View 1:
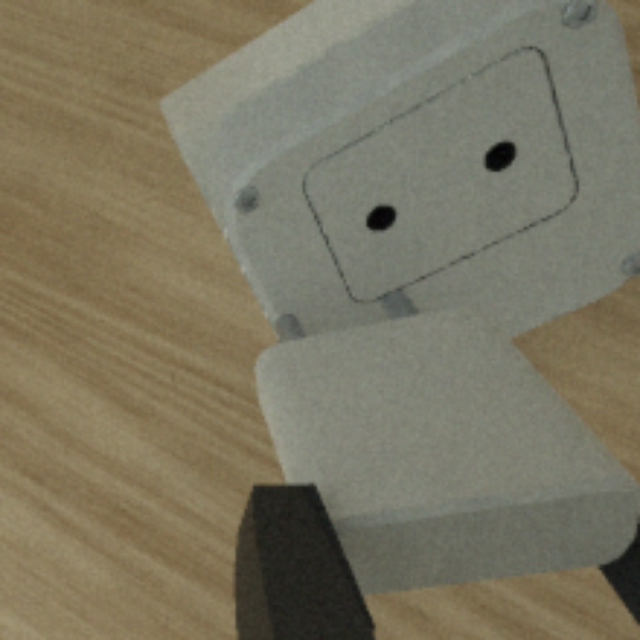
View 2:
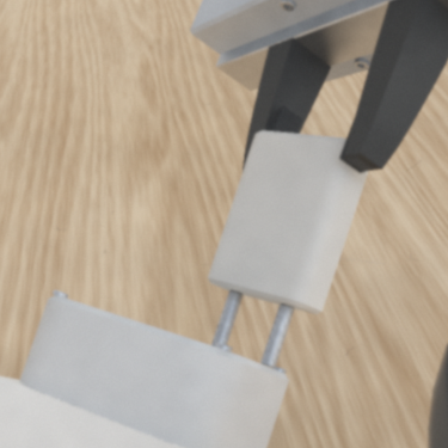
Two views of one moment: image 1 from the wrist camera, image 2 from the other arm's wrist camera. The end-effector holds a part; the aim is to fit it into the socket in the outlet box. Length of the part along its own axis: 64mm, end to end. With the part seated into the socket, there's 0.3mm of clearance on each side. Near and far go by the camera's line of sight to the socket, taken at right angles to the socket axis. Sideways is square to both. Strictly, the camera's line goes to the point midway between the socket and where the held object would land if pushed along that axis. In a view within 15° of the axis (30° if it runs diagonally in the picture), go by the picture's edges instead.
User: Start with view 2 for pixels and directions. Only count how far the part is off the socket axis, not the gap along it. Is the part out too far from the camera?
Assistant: Yes
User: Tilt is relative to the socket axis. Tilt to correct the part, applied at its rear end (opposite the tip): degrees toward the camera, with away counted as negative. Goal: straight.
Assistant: -2°
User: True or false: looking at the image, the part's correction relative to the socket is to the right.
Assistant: False
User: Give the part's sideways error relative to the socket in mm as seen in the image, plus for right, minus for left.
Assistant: +25.2 mm
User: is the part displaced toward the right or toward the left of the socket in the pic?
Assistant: toward the right
